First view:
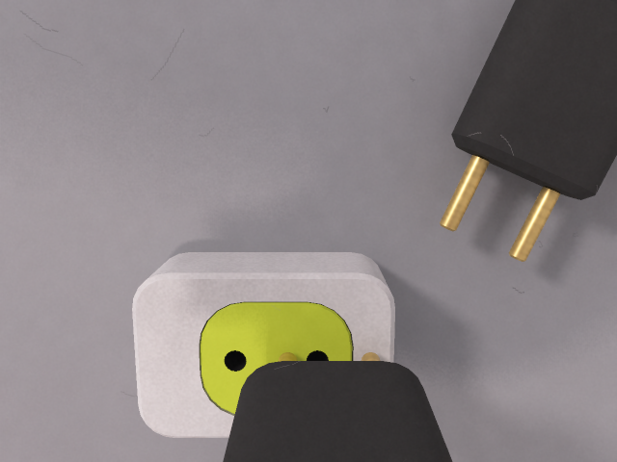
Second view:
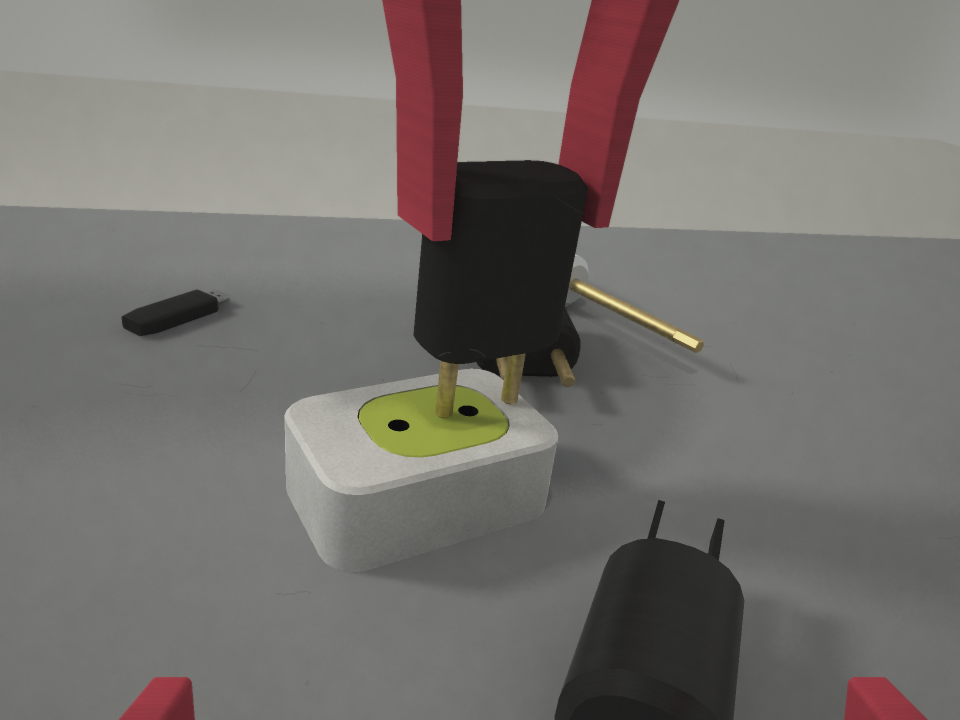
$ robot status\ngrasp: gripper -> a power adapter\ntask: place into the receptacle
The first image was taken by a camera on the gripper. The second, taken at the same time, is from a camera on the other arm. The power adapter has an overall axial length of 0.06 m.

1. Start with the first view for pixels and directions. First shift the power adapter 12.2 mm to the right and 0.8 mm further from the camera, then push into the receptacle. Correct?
Not yet. That move goes the wrong way. Tilt the power adapter's tail end 2° nearer to the camera, pivoting on its tip. Move the power adapter 12.2 mm to the left and 0.8 mm further from the camera. Then slide it straight in.
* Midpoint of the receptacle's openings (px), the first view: [276, 361]
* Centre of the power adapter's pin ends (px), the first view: [329, 360]
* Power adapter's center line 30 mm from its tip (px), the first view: [334, 435]
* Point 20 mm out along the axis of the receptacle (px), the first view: [270, 403]
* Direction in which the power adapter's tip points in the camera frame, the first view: [0.00, -0.22, 0.97]
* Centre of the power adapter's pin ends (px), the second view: [477, 407]
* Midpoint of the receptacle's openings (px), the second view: [434, 417]
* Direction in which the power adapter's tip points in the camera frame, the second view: [-0.12, 0.86, 0.50]
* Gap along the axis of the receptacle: 0.2 mm
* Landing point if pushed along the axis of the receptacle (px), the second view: [476, 408]
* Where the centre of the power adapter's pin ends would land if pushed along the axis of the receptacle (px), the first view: [329, 359]
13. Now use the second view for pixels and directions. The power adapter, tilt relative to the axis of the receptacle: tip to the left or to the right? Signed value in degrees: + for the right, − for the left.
-1
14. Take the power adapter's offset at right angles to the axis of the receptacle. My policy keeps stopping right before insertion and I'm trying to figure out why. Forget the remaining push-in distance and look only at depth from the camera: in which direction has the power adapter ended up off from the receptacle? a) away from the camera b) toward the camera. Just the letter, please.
a
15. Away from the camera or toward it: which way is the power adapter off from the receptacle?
away
